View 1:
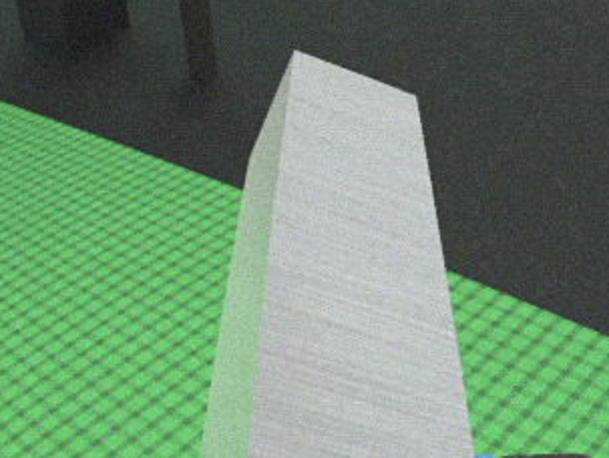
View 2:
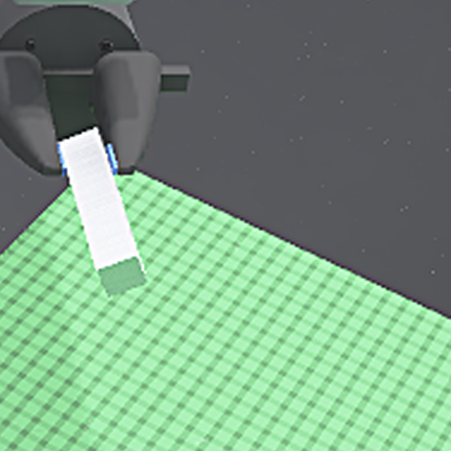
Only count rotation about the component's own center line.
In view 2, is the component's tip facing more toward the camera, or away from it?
Toward
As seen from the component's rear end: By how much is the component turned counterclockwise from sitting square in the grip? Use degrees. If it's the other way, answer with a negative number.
-25
